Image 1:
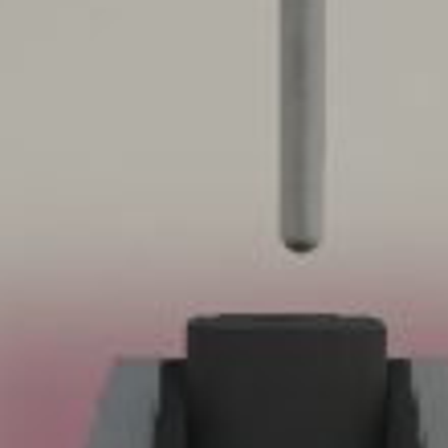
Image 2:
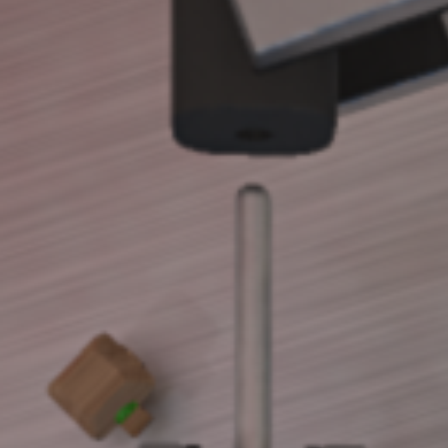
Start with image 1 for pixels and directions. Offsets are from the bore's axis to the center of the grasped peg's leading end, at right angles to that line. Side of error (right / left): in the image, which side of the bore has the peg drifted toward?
Right
